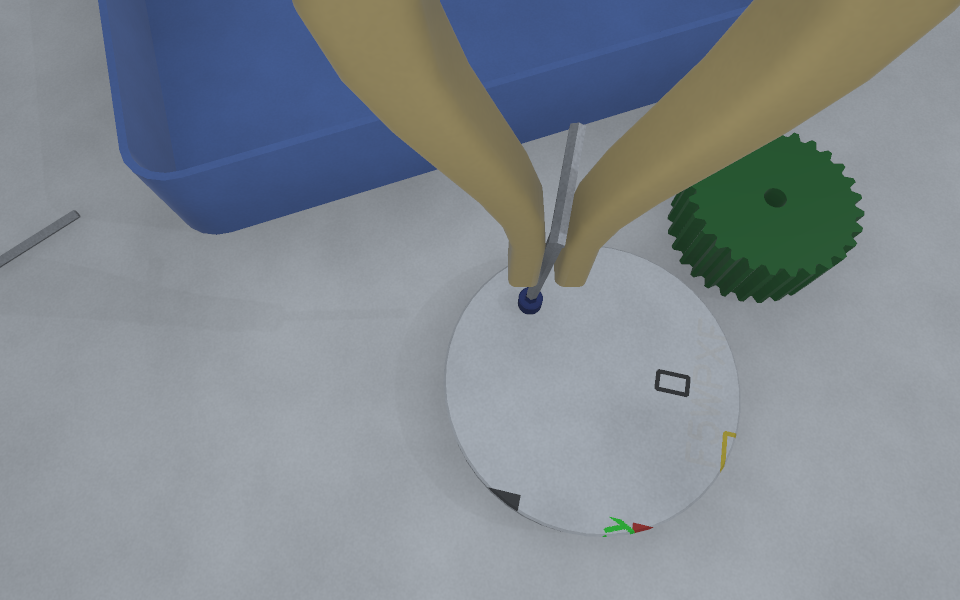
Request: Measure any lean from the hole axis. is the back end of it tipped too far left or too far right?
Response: right

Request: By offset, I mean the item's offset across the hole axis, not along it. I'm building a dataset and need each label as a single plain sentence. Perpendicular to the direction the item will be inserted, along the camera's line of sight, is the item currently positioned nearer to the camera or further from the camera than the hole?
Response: It is positioned nearer to the camera.

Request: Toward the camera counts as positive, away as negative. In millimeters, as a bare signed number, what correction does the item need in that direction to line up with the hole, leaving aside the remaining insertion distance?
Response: -4

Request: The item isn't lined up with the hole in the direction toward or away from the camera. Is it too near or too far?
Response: Too near

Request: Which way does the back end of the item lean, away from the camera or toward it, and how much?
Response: Toward the camera, 11 degrees.
